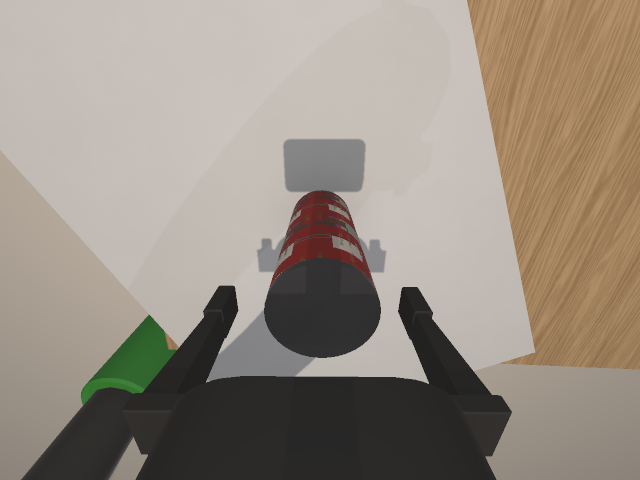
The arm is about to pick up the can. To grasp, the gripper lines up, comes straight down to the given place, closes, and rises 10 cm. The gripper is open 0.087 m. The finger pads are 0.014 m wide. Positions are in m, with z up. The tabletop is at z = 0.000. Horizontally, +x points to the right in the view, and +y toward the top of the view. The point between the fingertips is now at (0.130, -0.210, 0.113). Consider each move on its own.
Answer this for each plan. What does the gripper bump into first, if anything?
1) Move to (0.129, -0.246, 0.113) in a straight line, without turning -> Nothing
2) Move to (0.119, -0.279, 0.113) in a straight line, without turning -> Nothing
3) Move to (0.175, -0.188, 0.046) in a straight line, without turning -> The can
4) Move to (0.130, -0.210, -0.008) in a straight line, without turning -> The can
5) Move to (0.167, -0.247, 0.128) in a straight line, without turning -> Nothing
